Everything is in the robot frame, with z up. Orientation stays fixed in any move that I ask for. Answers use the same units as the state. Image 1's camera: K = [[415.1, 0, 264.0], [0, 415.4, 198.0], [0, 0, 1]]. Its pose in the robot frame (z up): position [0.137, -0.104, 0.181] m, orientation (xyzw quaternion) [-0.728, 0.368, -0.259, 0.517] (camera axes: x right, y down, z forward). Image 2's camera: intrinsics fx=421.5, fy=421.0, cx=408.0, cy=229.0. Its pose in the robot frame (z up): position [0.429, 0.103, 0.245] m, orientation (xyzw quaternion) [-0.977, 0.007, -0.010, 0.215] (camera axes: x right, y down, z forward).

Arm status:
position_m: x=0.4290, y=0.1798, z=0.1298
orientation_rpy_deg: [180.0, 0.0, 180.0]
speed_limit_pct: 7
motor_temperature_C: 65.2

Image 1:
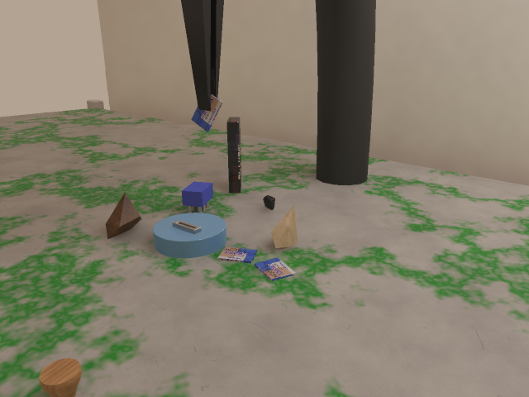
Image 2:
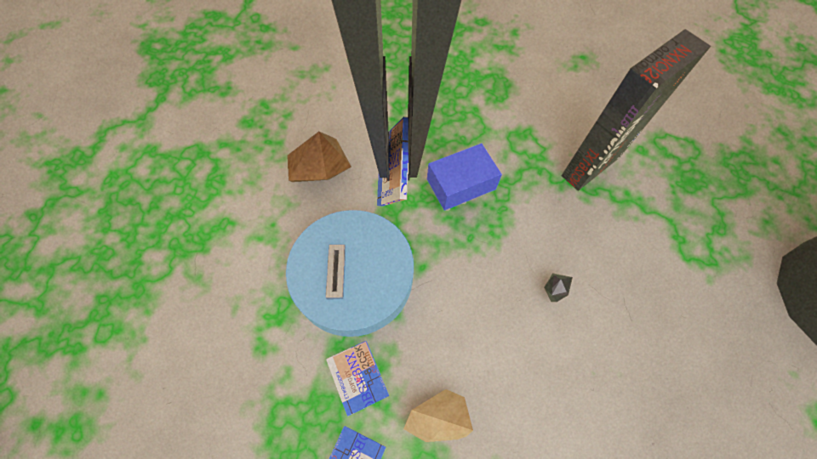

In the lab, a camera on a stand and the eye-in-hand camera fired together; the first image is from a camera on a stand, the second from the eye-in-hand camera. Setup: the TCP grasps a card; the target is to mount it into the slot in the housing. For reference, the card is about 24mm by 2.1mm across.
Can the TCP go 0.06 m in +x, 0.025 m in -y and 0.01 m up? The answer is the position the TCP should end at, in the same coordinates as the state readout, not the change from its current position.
x=0.4890, y=0.1548, z=0.1398

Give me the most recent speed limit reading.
7%
